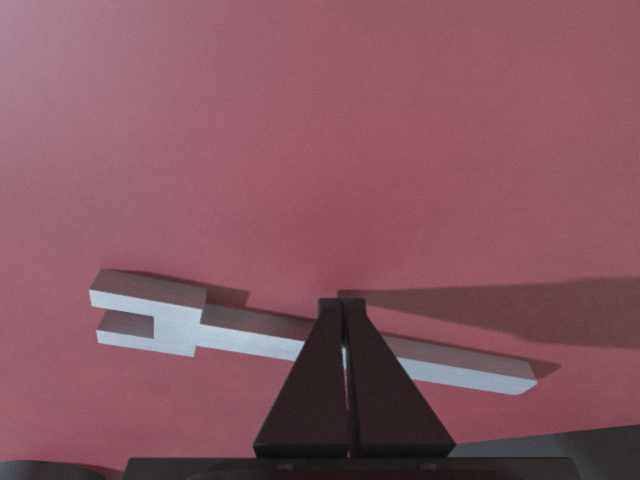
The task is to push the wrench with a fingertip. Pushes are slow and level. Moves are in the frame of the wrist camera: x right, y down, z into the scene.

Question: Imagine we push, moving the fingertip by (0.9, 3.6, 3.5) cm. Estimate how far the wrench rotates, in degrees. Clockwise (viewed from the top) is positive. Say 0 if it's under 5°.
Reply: 7

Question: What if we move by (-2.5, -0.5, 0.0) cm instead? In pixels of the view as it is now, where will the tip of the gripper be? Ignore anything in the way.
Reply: (277, 292)
